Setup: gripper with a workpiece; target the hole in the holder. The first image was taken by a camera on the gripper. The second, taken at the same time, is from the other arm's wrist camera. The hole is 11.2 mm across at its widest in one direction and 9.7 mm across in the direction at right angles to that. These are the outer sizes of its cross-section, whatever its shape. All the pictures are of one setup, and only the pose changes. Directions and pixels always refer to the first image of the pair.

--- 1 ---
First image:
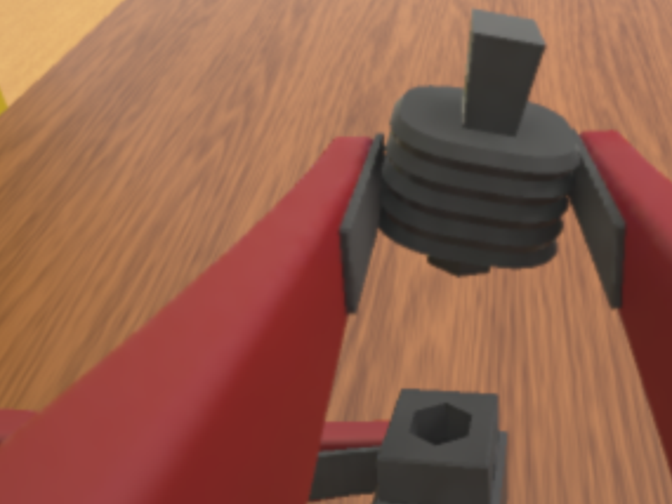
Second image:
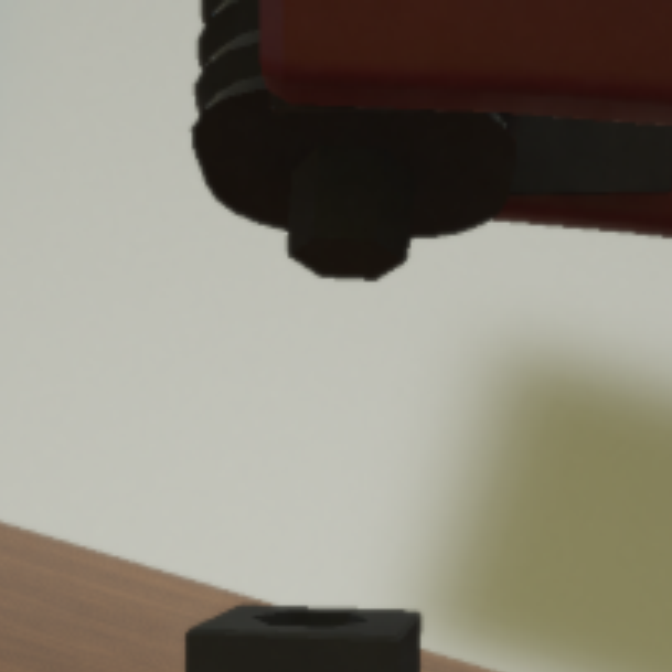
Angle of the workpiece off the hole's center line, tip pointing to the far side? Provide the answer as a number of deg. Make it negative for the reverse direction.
+4

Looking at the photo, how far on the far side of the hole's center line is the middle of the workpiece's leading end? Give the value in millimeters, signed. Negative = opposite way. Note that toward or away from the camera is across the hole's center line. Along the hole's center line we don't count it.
-2.7

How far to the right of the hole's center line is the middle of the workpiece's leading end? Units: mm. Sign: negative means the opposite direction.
+3.5
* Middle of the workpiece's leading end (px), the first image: (458, 260)
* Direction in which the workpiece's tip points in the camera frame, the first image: [-0.18, 0.91, 0.37]

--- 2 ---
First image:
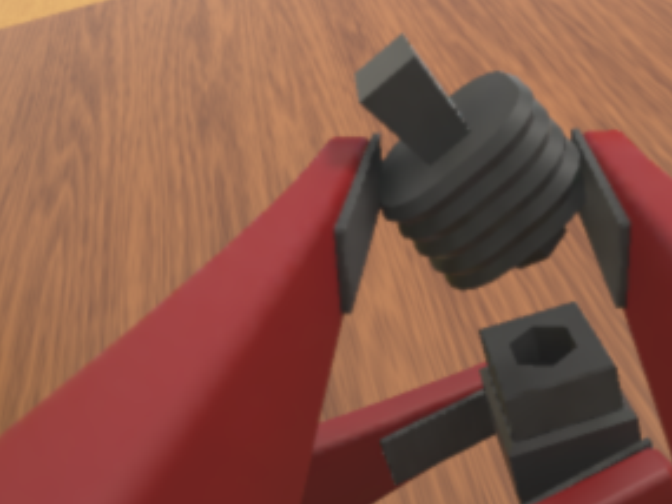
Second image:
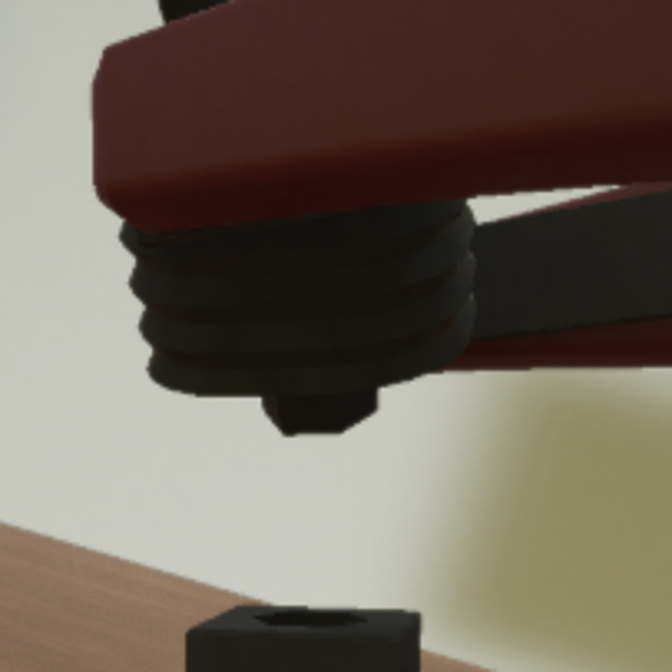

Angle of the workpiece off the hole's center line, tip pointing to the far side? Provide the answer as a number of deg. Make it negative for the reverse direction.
+3

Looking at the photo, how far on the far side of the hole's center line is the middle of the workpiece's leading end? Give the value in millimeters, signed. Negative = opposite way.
+0.2

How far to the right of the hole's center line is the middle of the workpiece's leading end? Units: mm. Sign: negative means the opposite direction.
+2.6
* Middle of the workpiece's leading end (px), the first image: (538, 243)
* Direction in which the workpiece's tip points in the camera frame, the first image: [0.62, 0.70, 0.36]

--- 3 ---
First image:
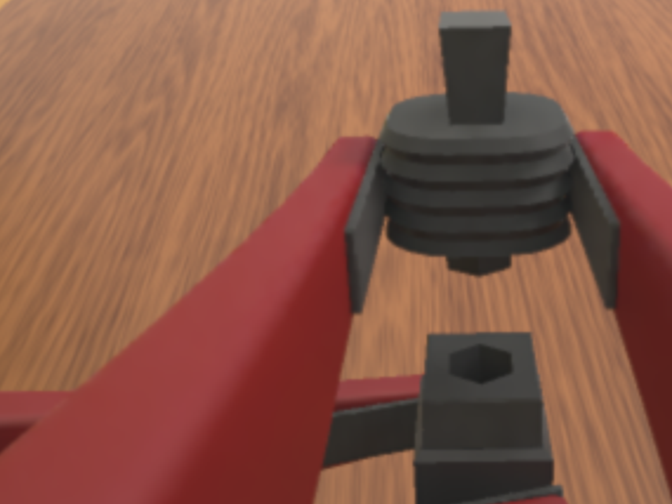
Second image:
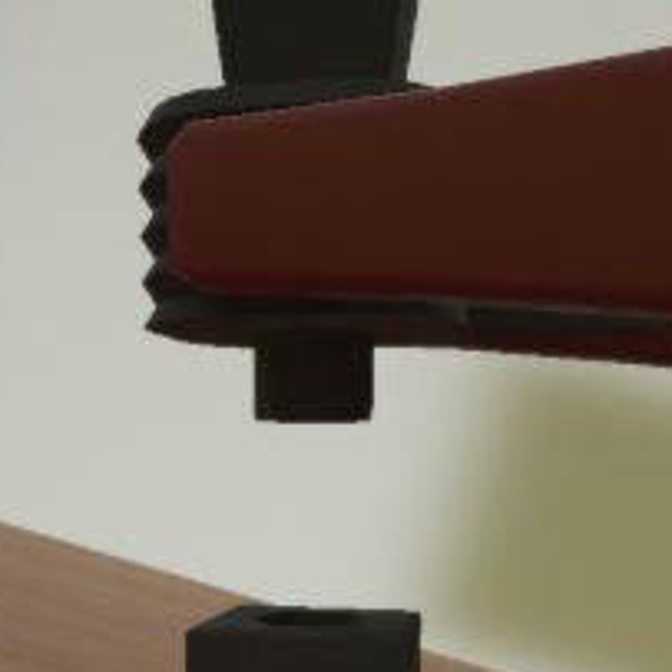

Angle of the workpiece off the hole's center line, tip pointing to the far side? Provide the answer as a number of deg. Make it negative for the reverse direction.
0

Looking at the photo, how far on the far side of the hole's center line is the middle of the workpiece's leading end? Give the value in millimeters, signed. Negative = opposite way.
0.0

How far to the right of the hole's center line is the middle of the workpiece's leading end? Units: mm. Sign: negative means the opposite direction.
0.0
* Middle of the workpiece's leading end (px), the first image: (478, 261)
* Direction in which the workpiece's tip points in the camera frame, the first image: [0.03, 0.95, 0.32]

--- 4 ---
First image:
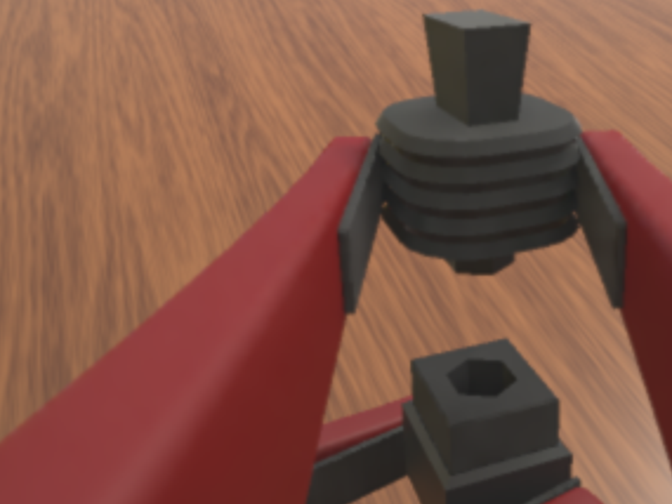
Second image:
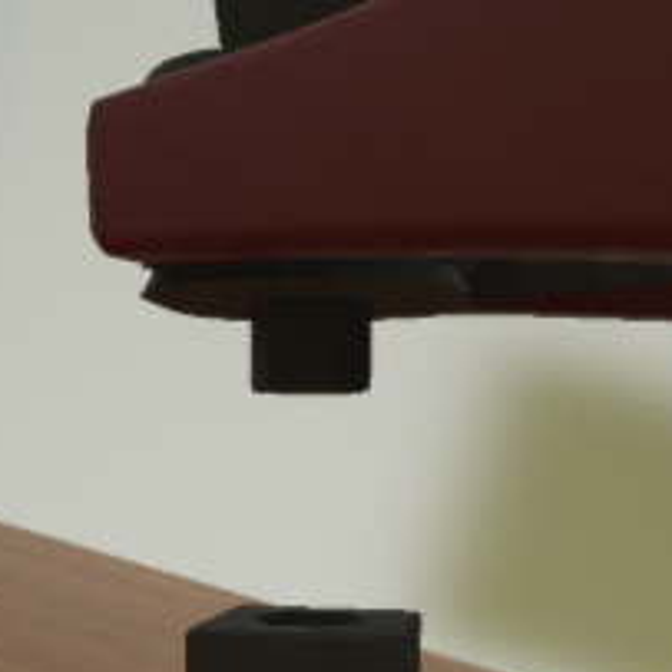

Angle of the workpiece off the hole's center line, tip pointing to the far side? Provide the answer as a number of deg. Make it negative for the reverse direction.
0

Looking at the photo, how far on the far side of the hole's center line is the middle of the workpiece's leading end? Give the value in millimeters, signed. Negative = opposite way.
+0.2

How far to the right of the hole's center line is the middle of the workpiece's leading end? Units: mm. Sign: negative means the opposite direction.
-0.1
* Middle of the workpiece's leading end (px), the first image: (478, 261)
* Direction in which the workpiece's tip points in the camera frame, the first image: [0.03, 0.95, 0.32]

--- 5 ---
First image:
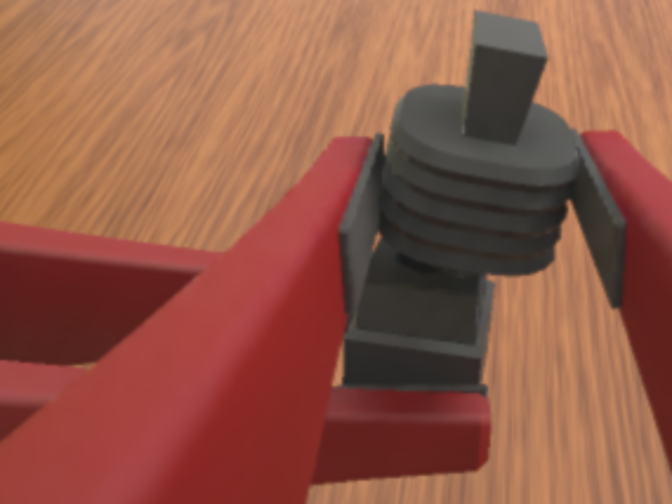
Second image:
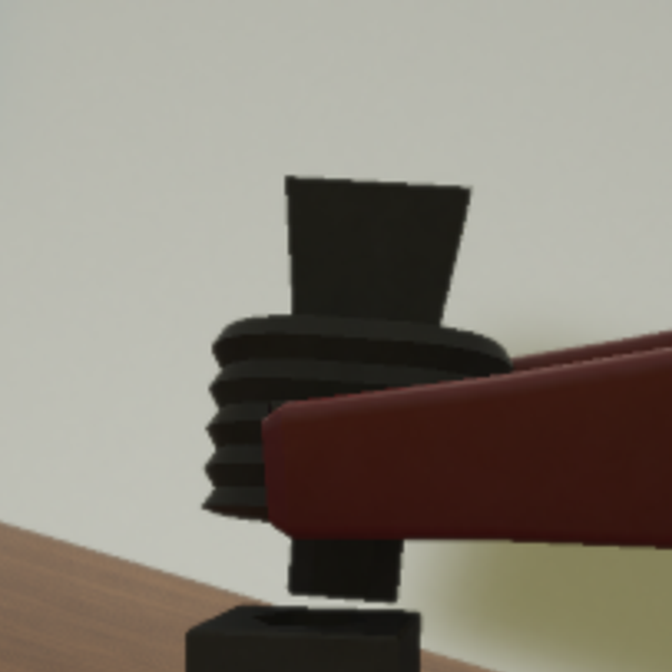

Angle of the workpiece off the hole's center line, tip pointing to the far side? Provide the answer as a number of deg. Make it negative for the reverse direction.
+4

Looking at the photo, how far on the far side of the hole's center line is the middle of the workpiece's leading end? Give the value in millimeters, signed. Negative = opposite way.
-2.6

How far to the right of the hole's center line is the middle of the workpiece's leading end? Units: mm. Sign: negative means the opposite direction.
+4.2
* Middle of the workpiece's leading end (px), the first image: (456, 259)
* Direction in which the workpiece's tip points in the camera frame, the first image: [-0.19, 0.88, 0.44]

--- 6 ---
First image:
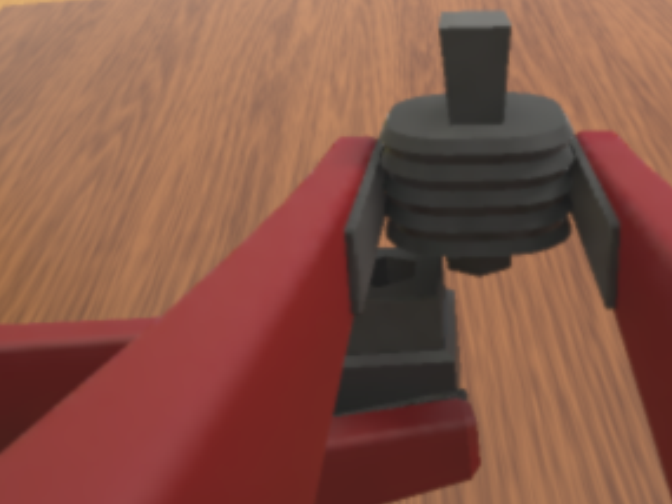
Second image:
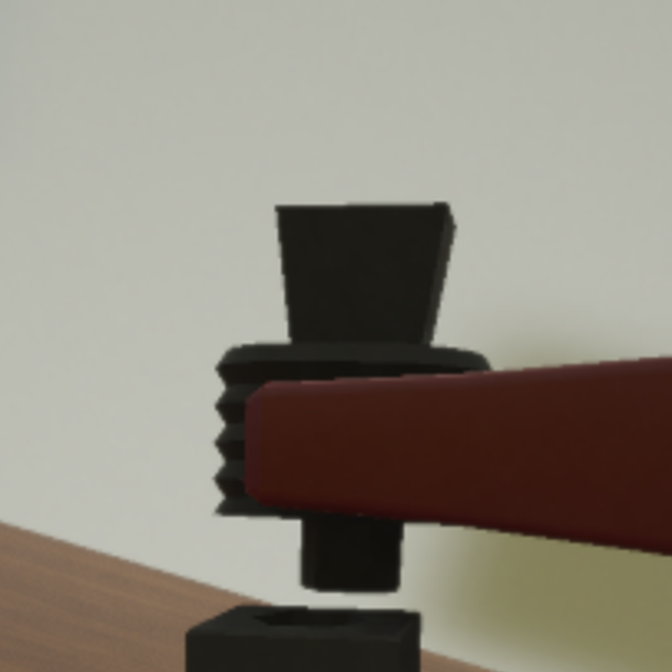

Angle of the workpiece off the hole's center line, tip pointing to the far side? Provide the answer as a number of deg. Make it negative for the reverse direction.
+2

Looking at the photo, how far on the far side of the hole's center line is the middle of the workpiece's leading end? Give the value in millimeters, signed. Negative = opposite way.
-2.0

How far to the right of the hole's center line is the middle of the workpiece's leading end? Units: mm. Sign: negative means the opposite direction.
+14.1
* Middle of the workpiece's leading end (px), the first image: (478, 261)
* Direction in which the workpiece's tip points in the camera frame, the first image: [0.03, 0.95, 0.32]
